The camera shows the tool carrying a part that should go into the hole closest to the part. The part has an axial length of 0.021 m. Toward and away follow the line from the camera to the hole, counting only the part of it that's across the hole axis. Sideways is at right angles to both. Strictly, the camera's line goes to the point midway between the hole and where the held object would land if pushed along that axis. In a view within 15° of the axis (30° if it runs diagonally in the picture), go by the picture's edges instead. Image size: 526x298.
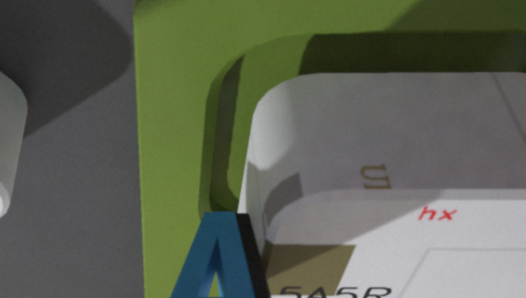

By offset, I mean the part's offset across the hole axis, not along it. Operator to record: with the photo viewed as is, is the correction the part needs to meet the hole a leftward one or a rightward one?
Leftward
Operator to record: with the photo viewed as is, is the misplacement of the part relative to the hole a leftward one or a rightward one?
Rightward
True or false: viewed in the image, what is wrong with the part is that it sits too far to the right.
True
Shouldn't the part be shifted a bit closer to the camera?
Yes
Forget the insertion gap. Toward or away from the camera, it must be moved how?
Toward the camera
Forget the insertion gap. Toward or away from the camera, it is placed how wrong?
Too far away from the camera
